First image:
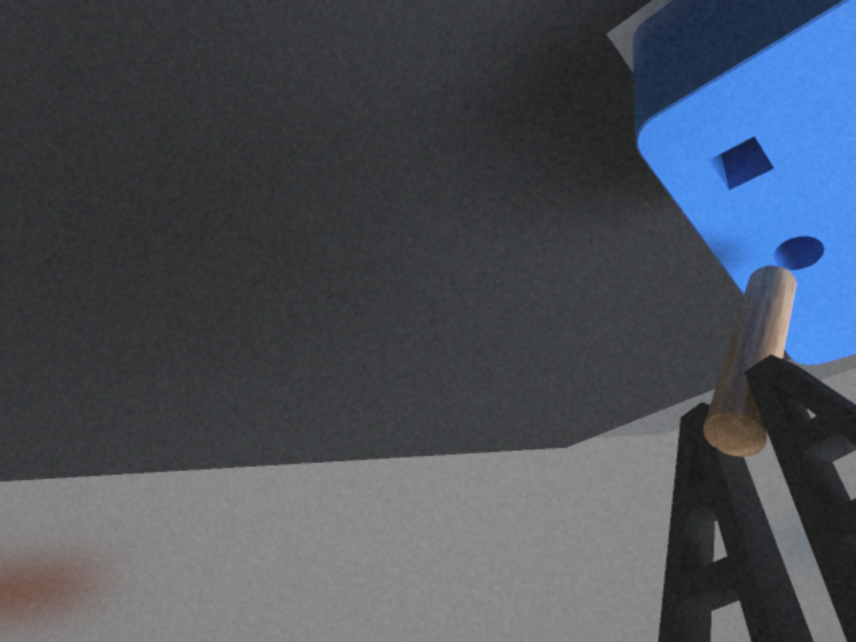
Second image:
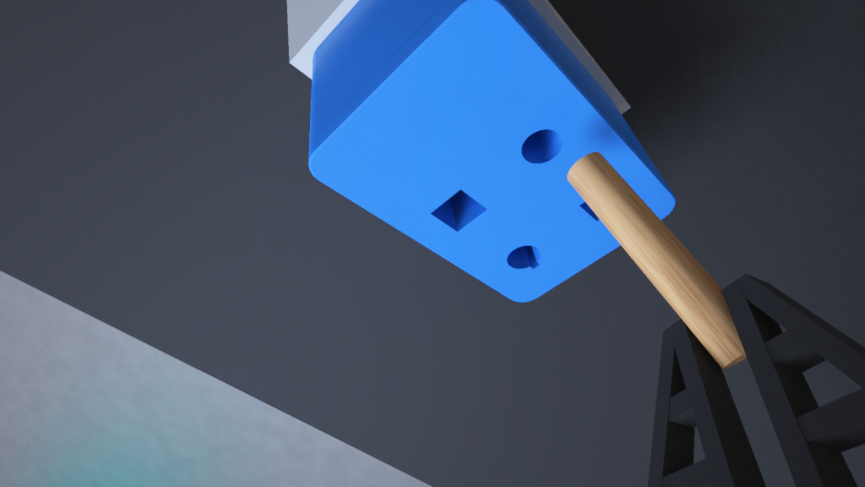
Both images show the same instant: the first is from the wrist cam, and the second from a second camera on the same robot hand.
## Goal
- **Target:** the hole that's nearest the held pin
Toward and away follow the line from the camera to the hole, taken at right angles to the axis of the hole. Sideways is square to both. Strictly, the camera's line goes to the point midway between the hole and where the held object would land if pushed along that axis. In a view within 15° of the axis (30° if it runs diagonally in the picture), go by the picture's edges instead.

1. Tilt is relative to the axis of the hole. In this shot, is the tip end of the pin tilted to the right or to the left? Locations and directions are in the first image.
It's tilted to the right.
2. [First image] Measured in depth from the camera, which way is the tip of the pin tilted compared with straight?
Away from the camera
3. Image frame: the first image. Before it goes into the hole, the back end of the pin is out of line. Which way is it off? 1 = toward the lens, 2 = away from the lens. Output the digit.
1
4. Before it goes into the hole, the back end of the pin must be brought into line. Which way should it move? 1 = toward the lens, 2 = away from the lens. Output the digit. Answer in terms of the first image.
2
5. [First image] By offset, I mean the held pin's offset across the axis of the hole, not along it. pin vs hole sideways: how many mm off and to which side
5.0 mm, left
